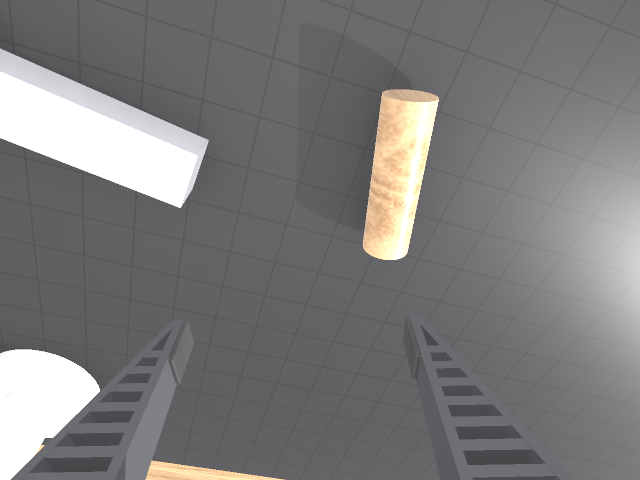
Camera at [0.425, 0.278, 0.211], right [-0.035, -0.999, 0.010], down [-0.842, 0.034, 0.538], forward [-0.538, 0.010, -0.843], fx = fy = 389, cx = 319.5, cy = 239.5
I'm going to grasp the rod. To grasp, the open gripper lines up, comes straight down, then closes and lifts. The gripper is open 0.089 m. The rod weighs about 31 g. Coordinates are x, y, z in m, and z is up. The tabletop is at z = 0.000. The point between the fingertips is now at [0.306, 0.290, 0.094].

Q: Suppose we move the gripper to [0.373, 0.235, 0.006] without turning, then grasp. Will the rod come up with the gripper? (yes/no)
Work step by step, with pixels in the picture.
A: Open fingertips: [316, 108] and [488, 105]
Their height above the table: 0.006 m
Way in: clear.
The fingers overlap it by 0.022 m from their tips.
Width at the pads: 0.027 m
Once gripped, the pads press on it head-on.
Weight: about 31 g
Center of mass: [396, 179], 0.037 m horizontally from the middle of where it's gripped
The pads can hold that.
Answer: yes

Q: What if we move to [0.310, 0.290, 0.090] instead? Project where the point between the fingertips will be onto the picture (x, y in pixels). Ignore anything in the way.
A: [297, 315]

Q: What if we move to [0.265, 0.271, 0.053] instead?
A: [339, 326]
